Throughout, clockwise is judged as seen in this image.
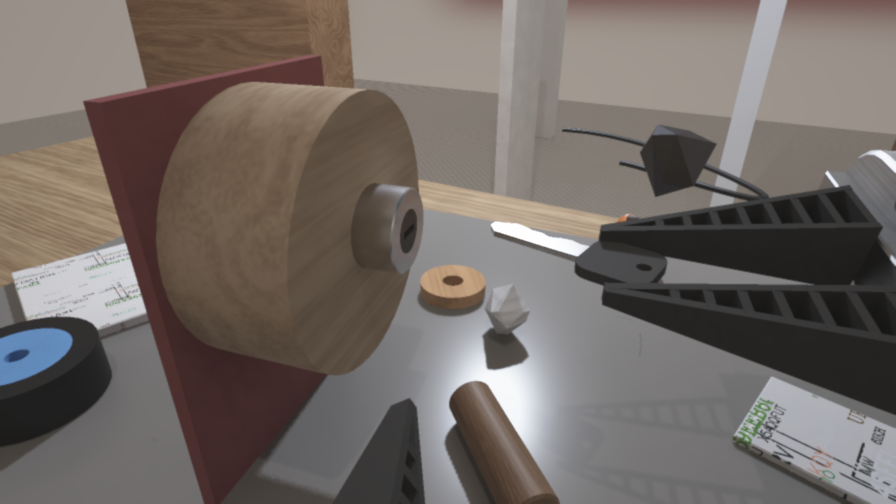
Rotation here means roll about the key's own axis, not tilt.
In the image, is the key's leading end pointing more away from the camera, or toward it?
away
